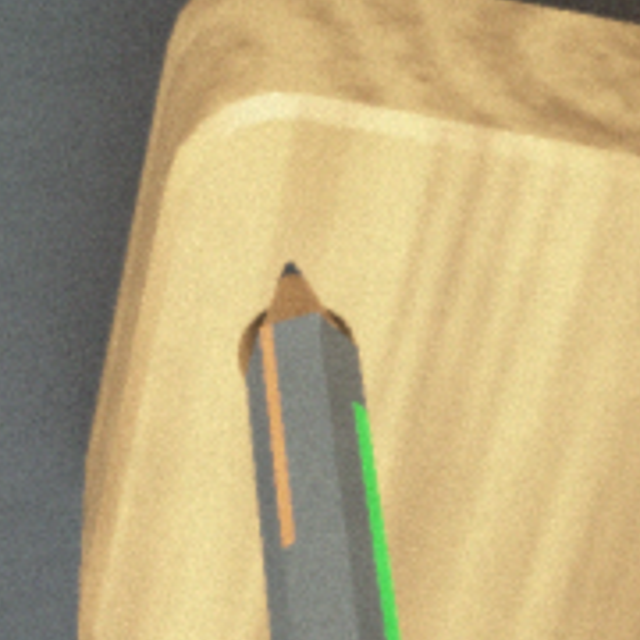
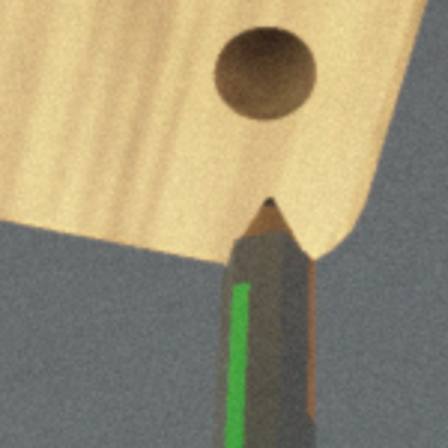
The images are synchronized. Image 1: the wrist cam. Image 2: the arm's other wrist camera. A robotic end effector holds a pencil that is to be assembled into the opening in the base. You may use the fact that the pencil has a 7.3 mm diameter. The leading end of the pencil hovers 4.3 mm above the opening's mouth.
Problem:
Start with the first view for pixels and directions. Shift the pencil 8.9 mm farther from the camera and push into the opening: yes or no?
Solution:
No. Swing the pencil's rear end 2° left and 2° closer to the camera, pivoting on its leading end. Then make that move, and push it straight in.
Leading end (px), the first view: (290, 266)
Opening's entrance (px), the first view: (297, 355)
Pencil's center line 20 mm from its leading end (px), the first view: (310, 434)
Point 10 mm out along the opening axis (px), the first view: (301, 431)
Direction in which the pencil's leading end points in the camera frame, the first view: [-0.06, -0.65, 0.75]
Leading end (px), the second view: (269, 200)
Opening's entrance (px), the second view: (265, 74)
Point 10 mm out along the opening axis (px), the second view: (268, 133)
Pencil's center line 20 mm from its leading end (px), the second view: (266, 323)
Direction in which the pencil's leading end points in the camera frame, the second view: [0.06, -0.58, 0.82]
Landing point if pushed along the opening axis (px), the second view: (268, 175)
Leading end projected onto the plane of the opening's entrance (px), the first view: (288, 235)

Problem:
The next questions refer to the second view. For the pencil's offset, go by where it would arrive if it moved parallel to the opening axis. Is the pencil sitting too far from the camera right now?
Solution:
Yes

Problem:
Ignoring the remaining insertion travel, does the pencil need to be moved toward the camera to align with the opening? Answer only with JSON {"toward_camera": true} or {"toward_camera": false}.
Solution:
{"toward_camera": true}
